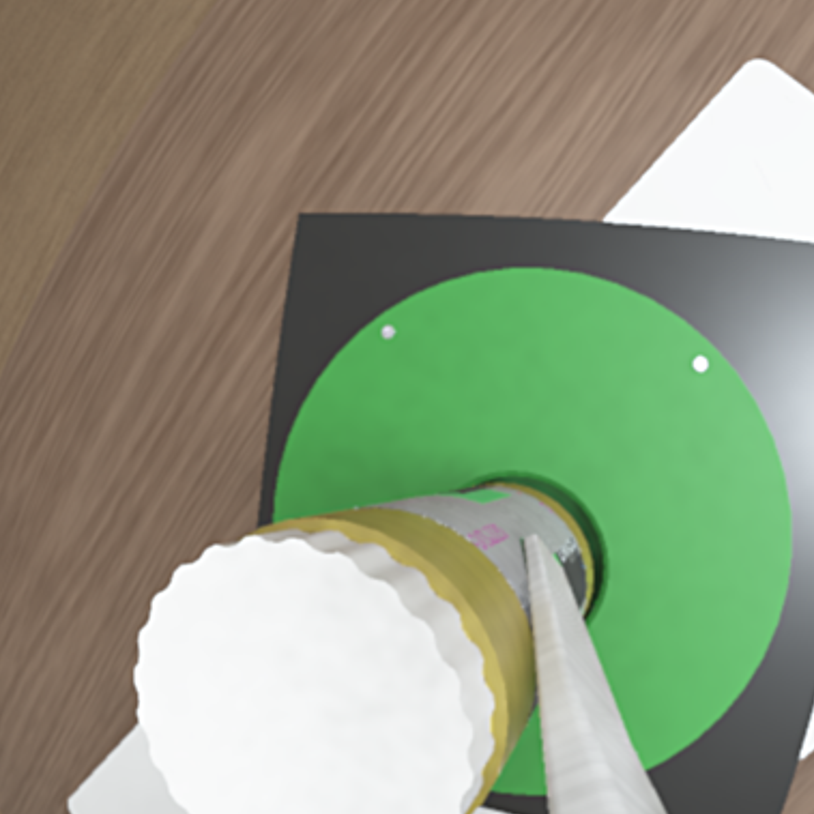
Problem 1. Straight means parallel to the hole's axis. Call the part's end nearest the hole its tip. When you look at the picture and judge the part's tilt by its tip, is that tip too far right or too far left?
The tip is too far left.
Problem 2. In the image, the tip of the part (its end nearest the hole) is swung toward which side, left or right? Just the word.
left
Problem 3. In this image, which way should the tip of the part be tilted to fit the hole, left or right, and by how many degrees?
Right, 2 degrees
